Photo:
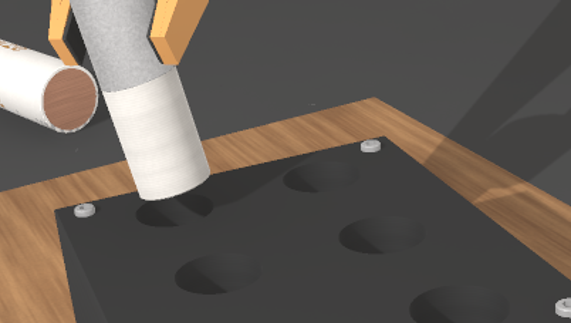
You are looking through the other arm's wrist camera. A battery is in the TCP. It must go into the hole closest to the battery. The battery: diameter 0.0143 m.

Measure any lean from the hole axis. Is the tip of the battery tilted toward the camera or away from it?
toward
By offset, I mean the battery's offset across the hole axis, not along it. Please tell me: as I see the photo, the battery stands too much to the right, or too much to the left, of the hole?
Too much to the right
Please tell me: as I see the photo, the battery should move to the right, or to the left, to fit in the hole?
To the left
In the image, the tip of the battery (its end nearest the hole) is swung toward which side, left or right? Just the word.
right
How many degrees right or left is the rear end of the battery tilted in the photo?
11° left.
